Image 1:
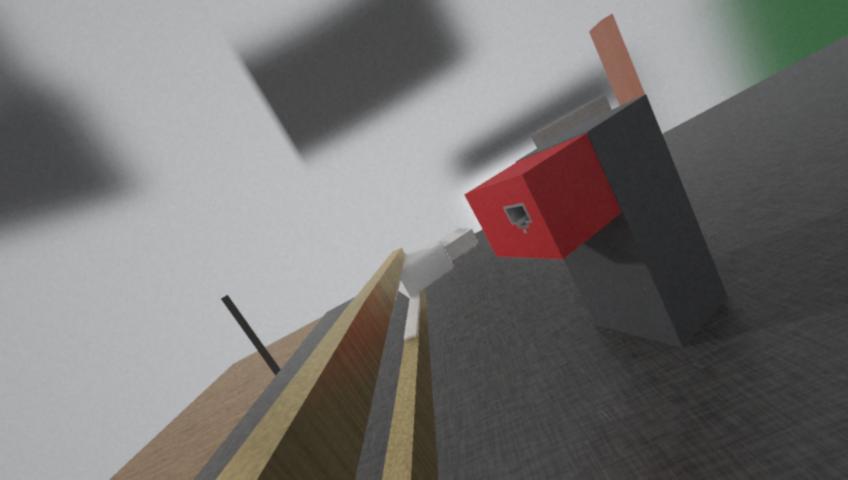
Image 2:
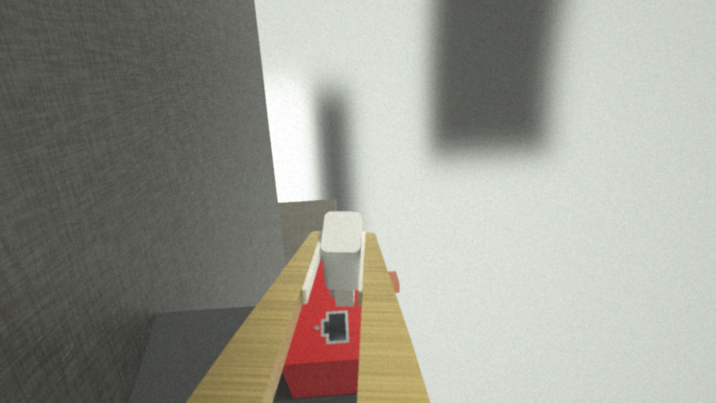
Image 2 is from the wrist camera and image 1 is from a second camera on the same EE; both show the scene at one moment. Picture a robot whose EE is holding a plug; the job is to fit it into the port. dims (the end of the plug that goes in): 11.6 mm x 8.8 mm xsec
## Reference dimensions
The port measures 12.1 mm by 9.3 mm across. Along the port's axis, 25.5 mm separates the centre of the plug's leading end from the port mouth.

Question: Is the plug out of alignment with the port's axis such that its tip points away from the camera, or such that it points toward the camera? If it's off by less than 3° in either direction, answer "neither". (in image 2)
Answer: neither

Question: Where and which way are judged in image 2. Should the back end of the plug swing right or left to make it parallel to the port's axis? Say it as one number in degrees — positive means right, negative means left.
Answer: 0

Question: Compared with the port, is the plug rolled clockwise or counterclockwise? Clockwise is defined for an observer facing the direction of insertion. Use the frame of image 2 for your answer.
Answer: Clockwise

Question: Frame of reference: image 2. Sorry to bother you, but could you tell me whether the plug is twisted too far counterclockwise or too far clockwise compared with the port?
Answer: Clockwise

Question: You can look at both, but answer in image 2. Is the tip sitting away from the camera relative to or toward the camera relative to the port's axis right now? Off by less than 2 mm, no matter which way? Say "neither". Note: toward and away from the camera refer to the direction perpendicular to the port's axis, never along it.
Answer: neither

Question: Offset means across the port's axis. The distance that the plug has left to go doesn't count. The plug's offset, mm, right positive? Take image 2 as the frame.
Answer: 4.6 mm
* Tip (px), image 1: (468, 234)
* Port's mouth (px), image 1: (517, 214)
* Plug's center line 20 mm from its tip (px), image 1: (430, 259)
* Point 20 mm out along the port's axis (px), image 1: (484, 237)
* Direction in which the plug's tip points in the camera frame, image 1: [0.80, -0.51, 0.30]
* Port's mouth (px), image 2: (337, 326)
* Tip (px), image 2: (345, 292)
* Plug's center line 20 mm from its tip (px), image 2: (343, 261)
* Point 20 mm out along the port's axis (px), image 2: (334, 302)
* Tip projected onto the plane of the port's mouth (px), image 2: (348, 324)
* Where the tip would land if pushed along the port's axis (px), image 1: (511, 205)

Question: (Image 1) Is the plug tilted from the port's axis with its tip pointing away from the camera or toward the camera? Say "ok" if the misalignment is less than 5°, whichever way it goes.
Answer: ok
